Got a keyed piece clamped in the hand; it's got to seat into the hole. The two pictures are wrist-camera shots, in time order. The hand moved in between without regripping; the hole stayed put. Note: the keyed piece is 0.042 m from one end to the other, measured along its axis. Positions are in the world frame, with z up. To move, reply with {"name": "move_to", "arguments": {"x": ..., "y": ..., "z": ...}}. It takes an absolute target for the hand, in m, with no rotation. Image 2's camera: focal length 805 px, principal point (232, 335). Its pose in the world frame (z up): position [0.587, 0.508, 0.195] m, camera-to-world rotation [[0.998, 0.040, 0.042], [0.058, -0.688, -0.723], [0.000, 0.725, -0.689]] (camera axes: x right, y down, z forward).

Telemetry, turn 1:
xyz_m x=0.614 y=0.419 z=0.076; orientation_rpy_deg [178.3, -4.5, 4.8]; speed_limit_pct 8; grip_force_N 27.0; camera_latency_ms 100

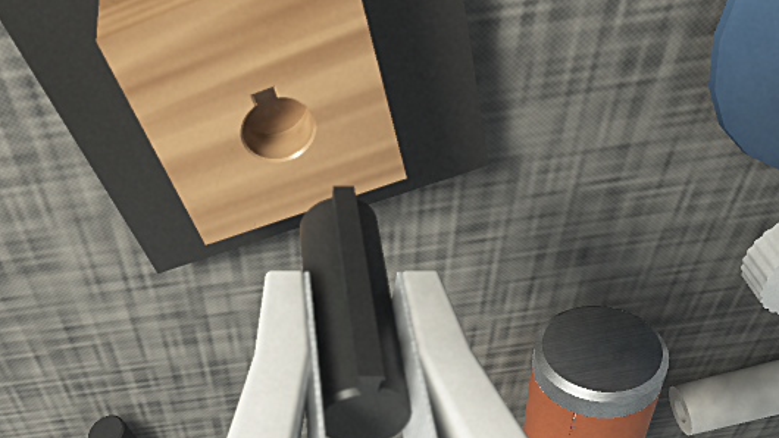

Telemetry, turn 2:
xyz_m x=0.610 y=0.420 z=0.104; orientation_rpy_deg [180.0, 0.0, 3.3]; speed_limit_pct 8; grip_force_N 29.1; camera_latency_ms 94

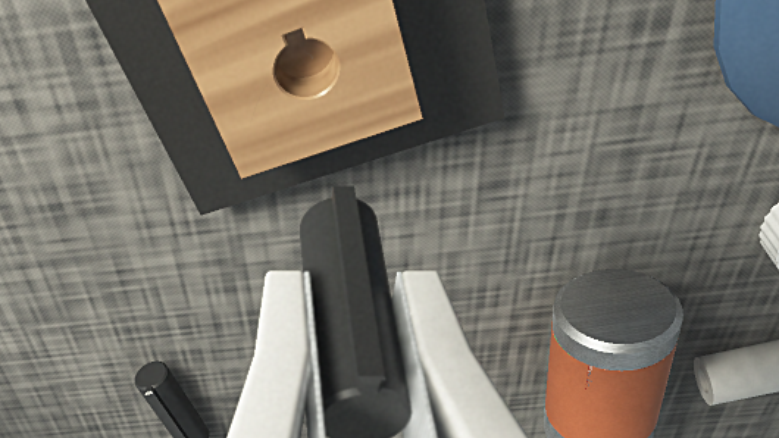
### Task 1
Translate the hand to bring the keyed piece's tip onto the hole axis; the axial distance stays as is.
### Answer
{"name": "move_to", "arguments": {"x": 0.608, "y": 0.418, "z": 0.104}}
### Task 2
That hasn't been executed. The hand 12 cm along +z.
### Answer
{"name": "move_to", "arguments": {"x": 0.610, "y": 0.420, "z": 0.224}}
